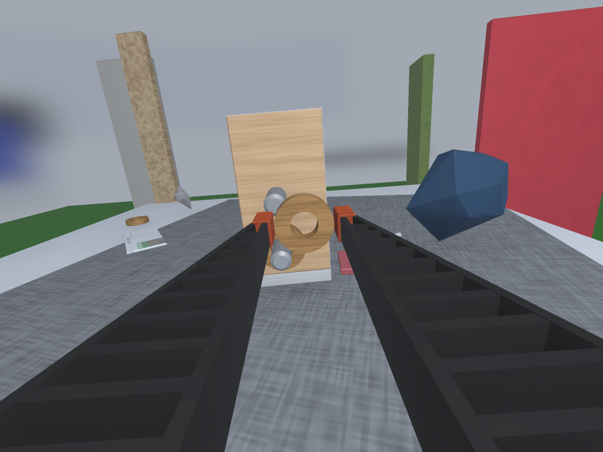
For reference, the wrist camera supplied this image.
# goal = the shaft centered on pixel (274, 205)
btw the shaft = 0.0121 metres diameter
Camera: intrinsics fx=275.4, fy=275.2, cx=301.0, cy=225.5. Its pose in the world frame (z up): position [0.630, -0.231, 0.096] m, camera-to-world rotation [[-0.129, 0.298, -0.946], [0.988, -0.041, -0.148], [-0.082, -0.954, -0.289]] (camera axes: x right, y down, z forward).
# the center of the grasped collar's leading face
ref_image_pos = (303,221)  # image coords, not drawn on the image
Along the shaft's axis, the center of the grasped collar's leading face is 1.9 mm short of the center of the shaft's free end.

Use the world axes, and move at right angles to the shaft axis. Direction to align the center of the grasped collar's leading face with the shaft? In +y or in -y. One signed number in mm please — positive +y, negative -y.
-14.3

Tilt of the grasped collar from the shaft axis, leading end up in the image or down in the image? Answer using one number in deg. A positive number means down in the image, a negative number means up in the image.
-1

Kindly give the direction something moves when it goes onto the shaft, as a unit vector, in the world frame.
[-0.98, -0.17, 0.00]

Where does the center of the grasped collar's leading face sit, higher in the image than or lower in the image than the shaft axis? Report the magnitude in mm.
8.1 mm lower

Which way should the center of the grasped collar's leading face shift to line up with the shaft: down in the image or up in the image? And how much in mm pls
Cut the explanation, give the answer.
8.1 mm up

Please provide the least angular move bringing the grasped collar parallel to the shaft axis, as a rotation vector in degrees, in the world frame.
[0, -1, 0]

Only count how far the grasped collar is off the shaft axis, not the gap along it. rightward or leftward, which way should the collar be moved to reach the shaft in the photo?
leftward

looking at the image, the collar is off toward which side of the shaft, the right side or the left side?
the right side

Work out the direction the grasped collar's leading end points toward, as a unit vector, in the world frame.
[-0.99, -0.17, 0.02]
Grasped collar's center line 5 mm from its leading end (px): (304,224)
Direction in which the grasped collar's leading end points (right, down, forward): [-0.04, -0.31, 0.95]
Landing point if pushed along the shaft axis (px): (303,220)
